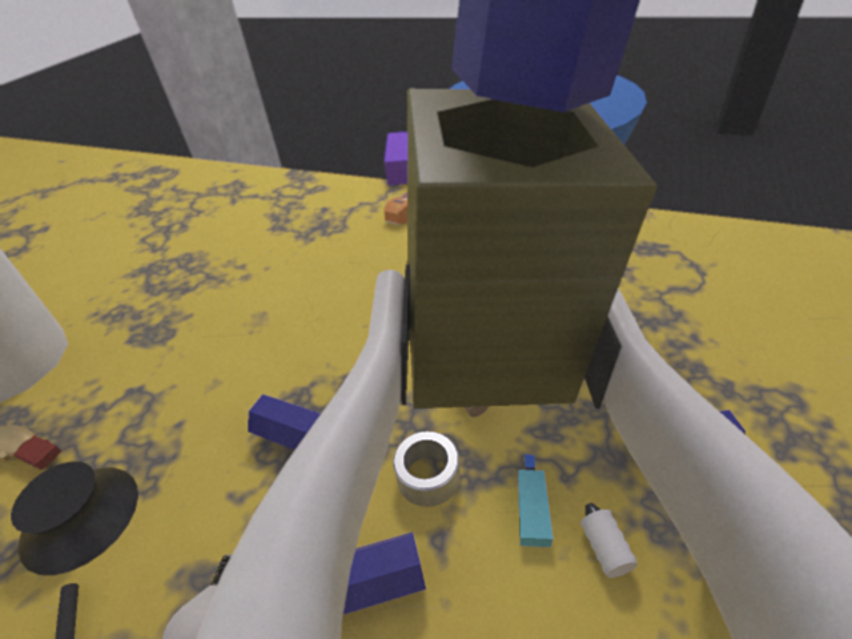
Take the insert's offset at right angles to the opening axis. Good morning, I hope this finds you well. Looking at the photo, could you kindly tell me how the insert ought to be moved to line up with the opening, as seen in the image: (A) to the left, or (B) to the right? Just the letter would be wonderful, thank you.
A
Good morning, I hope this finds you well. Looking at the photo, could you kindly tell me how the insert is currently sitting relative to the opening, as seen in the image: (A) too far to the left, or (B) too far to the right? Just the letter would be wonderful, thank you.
B
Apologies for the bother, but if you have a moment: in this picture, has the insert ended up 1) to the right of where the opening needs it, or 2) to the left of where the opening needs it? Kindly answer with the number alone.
1
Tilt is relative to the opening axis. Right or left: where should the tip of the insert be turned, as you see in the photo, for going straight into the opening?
right
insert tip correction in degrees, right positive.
3
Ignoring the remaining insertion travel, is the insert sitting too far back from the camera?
Yes.
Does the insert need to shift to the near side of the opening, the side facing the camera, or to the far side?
near
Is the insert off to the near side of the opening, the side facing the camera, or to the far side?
far
